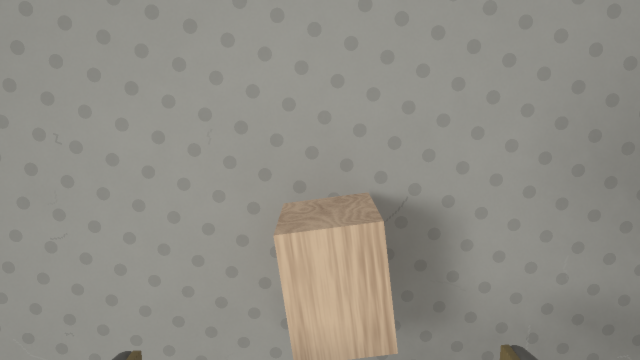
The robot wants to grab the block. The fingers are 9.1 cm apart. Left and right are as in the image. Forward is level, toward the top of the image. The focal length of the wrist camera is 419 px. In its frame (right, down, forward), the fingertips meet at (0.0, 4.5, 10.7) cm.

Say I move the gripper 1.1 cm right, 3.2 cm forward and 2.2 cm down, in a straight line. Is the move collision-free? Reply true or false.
true

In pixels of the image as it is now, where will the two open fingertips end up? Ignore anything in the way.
(203, 212) and (514, 208)

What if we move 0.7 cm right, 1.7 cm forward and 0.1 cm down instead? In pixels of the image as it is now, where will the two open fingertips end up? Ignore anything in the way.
(164, 294) and (530, 289)

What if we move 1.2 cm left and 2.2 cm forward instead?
(84, 277) and (456, 272)
